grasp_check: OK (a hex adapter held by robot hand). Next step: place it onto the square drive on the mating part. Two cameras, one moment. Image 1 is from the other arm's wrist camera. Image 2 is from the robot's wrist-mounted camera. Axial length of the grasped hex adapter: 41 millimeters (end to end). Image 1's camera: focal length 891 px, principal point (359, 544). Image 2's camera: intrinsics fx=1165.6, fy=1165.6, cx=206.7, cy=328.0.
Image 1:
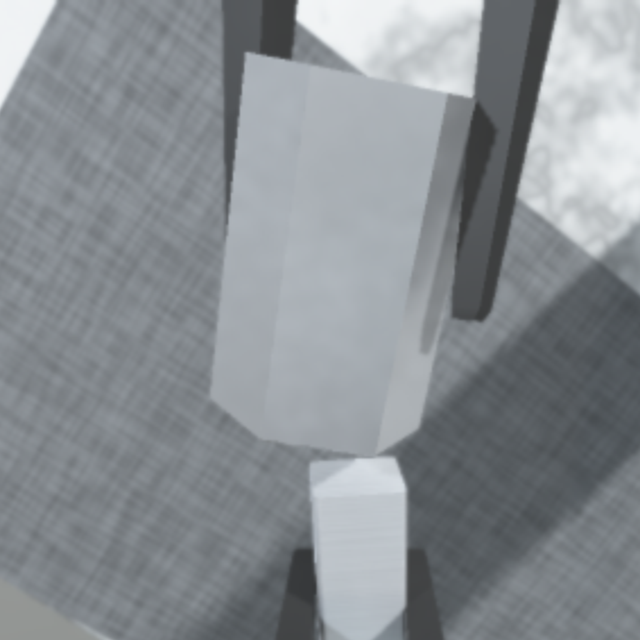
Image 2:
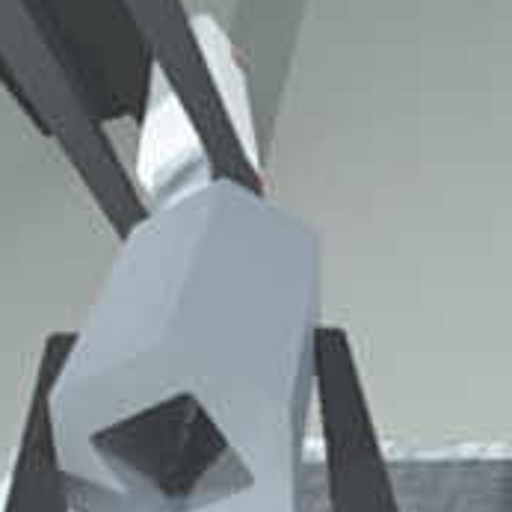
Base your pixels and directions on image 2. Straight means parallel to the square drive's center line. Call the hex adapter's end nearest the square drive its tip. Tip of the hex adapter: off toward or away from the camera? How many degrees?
Toward, 6°

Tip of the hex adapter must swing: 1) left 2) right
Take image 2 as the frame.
1

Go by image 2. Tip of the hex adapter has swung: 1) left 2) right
2

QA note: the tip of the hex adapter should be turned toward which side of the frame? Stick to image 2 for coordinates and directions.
Left

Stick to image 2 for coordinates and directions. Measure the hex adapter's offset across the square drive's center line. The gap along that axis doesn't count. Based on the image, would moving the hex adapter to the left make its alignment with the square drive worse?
No

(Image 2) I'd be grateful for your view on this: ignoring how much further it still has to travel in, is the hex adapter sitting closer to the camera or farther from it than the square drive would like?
closer

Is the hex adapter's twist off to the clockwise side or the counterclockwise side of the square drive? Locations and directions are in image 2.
clockwise
